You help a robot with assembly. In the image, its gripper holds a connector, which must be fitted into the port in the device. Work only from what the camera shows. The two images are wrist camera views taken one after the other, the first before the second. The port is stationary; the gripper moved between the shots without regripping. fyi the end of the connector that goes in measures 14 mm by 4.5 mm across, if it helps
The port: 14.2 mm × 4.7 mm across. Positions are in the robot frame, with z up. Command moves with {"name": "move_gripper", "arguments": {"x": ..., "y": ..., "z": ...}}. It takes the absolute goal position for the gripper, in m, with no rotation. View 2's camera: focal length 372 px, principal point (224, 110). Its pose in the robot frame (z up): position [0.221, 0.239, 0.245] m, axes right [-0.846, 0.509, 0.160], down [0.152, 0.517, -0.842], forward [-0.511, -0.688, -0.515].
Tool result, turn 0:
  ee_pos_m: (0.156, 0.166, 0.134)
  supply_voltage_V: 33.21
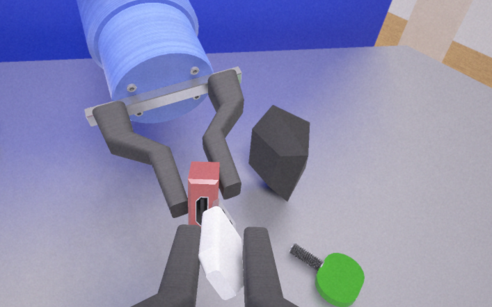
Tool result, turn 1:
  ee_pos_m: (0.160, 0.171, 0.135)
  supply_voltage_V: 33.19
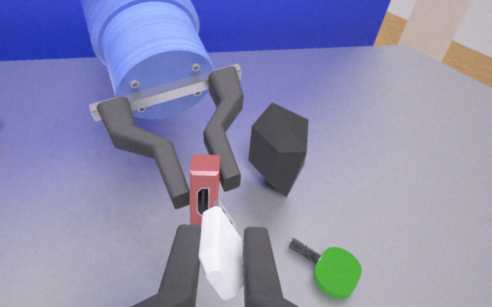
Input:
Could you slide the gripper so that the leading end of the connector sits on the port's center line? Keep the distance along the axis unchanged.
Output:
{"name": "move_gripper", "arguments": {"x": 0.167, "y": 0.167, "z": 0.132}}
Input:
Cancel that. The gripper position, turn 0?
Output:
(0.156, 0.166, 0.134)
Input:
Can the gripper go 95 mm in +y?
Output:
{"name": "move_gripper", "arguments": {"x": 0.160, "y": 0.266, "z": 0.135}}
